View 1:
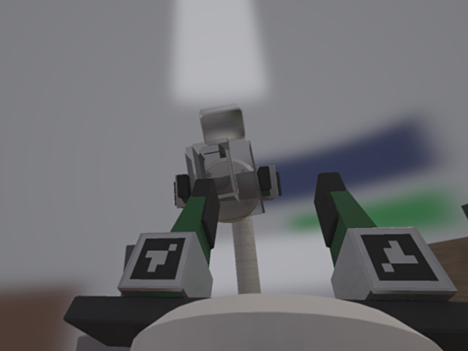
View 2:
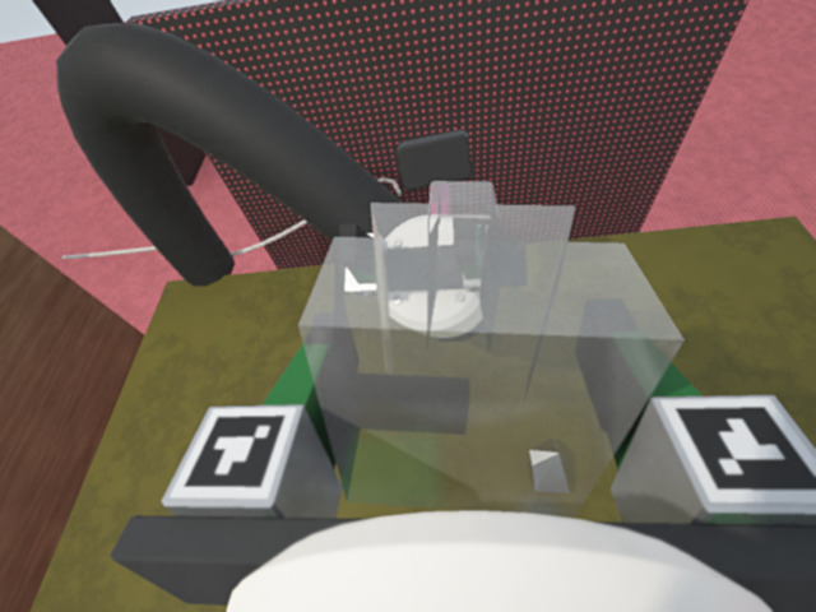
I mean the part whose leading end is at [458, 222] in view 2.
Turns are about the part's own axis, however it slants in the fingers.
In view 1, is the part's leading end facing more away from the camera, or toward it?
toward
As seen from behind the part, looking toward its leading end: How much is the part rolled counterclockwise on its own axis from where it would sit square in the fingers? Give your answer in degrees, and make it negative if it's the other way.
-5.5
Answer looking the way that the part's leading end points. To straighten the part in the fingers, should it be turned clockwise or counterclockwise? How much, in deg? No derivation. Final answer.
counterclockwise, 5.5°
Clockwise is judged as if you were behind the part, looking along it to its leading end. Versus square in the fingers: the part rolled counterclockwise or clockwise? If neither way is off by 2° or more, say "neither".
clockwise
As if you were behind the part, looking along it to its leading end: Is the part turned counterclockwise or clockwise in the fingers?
clockwise
